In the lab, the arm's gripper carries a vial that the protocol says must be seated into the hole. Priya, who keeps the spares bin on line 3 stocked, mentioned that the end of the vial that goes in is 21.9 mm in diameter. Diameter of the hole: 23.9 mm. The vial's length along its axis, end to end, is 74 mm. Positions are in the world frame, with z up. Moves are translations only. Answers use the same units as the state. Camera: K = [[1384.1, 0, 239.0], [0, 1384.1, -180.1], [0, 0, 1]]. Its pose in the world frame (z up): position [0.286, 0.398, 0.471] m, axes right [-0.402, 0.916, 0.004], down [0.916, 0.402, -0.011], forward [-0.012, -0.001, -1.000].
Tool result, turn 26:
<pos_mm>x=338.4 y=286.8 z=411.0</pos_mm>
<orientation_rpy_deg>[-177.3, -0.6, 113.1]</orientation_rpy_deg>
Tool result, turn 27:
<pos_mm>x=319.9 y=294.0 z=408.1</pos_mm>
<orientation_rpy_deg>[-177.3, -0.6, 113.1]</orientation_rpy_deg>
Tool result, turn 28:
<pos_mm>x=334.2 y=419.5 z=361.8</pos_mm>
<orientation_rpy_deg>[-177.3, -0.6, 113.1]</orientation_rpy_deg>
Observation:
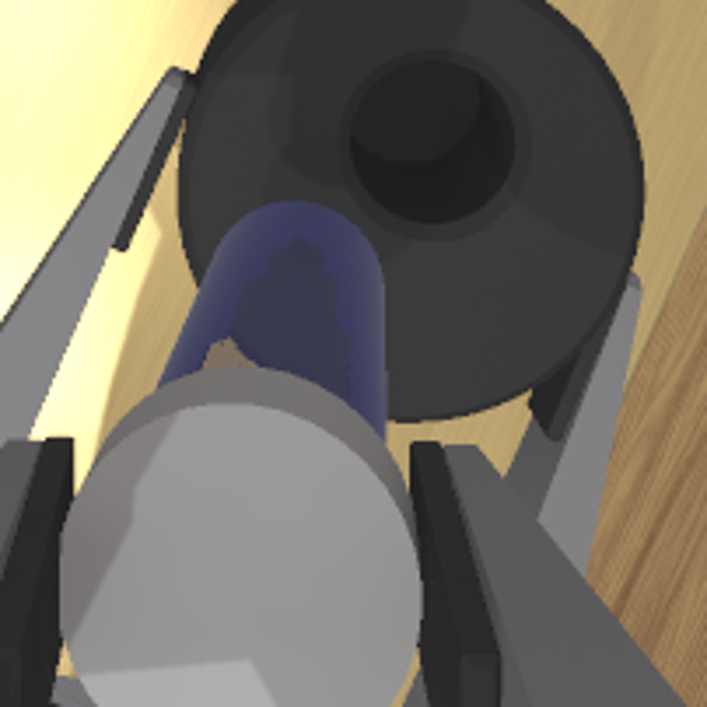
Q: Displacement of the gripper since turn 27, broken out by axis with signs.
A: x=14.3 y=125.5 z=-46.3
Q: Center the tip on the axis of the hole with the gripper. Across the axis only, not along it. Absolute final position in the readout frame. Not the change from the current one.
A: x=316.2 y=434.1 z=362.5
